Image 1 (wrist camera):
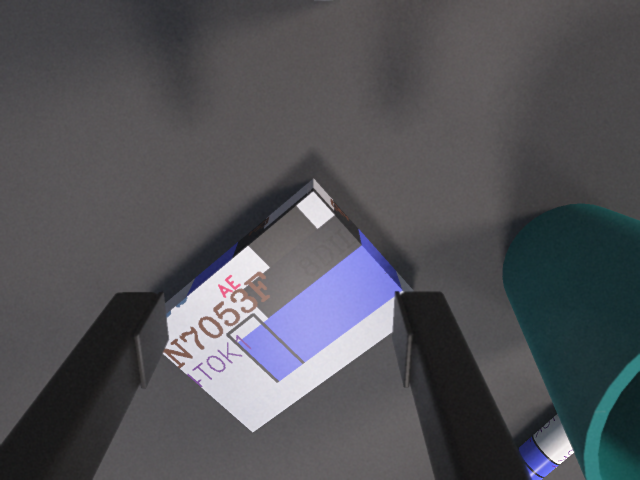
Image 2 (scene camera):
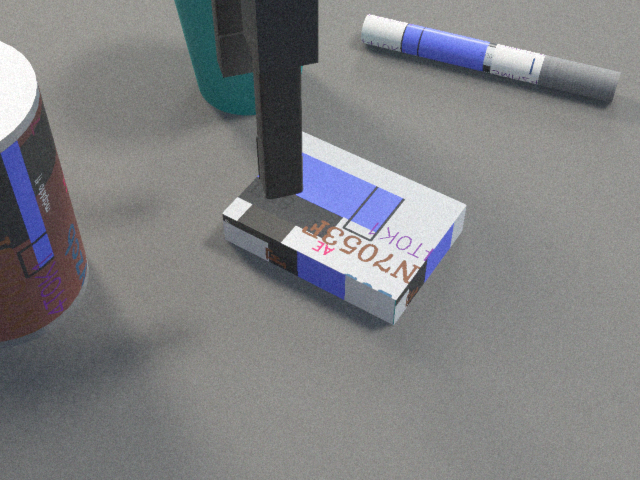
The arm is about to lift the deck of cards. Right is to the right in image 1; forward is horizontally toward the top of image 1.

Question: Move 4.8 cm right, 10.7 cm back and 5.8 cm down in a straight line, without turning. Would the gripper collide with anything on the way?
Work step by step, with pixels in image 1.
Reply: Path of the gripper's tip: (280, 315) to (402, 463)
Height above the table: 7.8 cm to 2.0 cm
Nothing is in the way.
Answer: No
